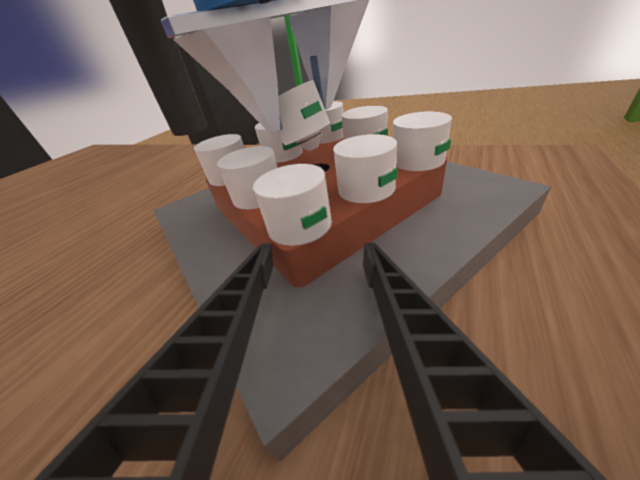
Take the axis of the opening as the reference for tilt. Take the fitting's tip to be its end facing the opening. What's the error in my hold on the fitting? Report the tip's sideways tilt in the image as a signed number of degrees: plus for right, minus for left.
15.1°
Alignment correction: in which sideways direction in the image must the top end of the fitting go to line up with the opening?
Right
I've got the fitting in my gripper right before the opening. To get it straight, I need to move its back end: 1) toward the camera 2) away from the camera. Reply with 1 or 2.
1
